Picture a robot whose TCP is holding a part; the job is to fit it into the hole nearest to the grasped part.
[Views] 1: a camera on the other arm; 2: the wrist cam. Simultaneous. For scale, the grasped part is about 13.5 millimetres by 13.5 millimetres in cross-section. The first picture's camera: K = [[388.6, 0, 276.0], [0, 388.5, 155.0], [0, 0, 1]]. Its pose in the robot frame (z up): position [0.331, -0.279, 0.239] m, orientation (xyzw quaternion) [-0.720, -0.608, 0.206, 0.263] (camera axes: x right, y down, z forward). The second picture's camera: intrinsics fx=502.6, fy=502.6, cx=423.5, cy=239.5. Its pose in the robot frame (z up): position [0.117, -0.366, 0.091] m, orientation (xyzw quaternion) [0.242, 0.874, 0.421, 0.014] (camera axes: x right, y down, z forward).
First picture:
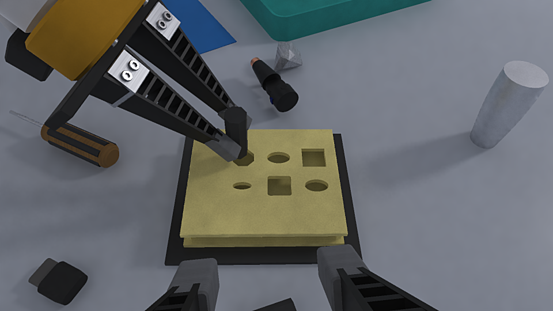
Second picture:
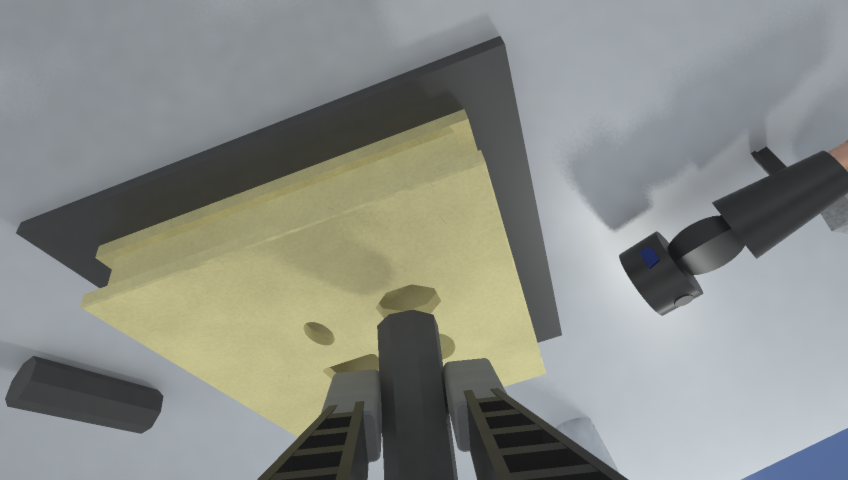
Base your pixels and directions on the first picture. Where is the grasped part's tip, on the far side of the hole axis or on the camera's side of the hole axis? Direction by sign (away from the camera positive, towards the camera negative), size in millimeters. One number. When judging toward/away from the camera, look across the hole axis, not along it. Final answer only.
0
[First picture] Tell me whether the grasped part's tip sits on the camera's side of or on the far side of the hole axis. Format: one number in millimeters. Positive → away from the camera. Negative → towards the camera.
0
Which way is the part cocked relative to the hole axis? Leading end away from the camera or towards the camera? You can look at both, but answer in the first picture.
Away
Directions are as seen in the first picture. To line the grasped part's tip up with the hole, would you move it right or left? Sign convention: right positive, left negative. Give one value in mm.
+3
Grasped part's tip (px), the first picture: (237, 150)
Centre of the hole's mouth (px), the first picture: (243, 157)
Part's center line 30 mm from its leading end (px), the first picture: (236, 124)
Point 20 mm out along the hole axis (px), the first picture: (241, 139)
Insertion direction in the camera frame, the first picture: [-0.02, 0.63, 0.78]
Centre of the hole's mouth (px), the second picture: (408, 304)
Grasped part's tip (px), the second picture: (407, 325)
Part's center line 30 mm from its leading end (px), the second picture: (419, 458)
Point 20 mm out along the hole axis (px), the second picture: (423, 377)
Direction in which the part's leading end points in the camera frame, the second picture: [-0.10, -0.78, 0.62]
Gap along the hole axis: 8 mm
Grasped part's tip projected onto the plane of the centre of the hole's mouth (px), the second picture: (402, 298)
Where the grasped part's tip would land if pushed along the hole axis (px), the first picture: (238, 158)
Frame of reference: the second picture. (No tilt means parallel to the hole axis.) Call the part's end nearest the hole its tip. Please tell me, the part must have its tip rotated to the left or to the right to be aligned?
To the left.
